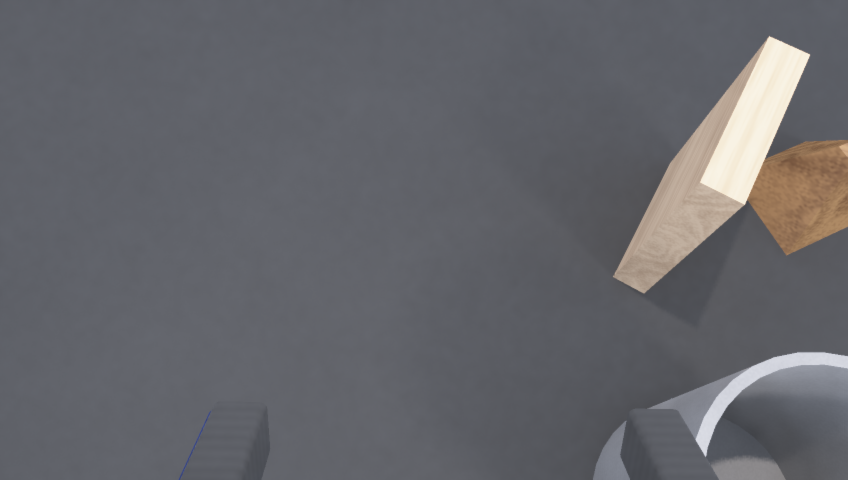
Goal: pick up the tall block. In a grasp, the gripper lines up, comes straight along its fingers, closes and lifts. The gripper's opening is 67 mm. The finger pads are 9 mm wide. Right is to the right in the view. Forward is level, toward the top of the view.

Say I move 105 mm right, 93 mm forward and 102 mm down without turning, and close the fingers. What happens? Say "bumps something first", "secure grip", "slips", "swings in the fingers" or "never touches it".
secure grip

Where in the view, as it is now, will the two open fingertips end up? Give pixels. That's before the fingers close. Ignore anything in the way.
(609, 211) and (778, 215)

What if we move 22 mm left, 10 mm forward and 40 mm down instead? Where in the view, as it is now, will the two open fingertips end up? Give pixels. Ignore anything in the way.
(212, 404) and (481, 409)

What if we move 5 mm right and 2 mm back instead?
(293, 440) and (649, 446)

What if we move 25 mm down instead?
(290, 440) and (588, 445)
